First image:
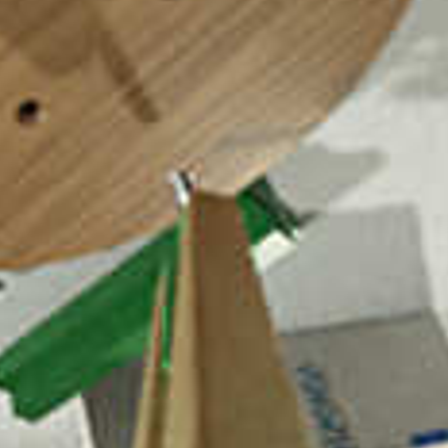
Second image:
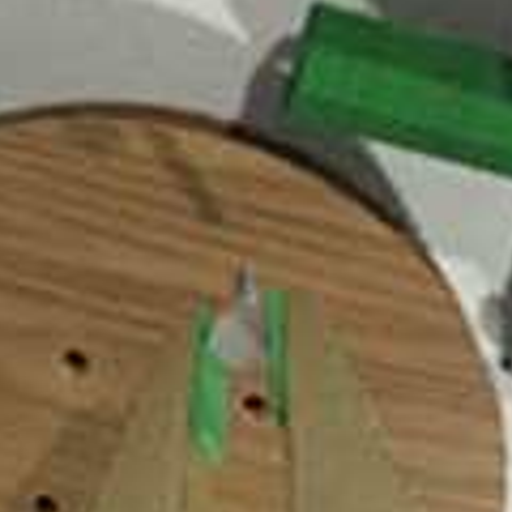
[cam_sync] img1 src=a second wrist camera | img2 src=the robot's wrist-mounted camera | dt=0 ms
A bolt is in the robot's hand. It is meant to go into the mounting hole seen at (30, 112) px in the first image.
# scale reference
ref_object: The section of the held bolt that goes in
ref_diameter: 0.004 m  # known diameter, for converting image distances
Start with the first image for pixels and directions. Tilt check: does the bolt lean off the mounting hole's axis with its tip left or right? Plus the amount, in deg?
Hard to tell from this view: probably between 27.0 degrees left and 5.0 degrees right. A closer look or another angle would help.

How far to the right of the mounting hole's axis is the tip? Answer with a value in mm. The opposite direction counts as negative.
22.4

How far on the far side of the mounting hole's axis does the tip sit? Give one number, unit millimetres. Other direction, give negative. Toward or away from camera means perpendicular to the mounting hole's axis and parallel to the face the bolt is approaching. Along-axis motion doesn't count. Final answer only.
18.6

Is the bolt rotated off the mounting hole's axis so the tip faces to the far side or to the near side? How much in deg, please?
Unclear from this view: probably between 5.0 degrees to the near side and 35.0 degrees to the far side. I'd look again from closer, or from another side.

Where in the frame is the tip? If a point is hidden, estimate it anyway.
[178, 178]

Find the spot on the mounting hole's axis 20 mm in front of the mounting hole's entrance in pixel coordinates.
[45, 193]

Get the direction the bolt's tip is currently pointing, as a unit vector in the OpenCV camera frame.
[-0.26, -0.57, 0.78]

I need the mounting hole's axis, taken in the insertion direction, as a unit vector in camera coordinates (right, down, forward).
[-0.26, -0.57, 0.78]

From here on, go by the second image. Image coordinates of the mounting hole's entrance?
[253, 407]

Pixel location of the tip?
[245, 278]

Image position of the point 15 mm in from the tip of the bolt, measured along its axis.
[242, 315]

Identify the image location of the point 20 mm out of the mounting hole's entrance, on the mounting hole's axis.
[251, 465]

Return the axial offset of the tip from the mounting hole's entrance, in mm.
6.9 mm

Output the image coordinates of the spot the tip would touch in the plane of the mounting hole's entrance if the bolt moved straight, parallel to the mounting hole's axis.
[246, 263]

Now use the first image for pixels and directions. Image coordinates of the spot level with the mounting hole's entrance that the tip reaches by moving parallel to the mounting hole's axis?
[169, 153]
